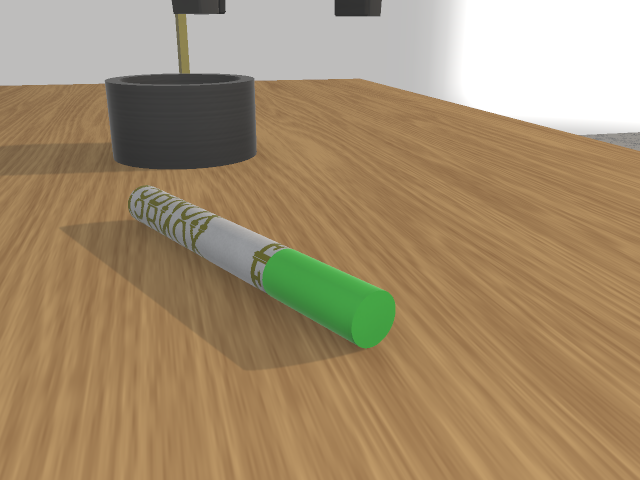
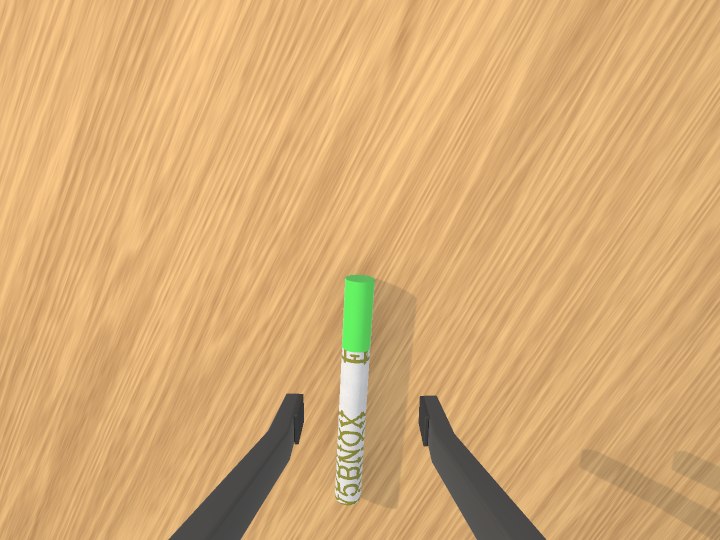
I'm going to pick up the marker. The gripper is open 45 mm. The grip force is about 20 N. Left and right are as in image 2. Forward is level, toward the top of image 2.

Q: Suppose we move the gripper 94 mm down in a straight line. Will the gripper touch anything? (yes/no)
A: yes
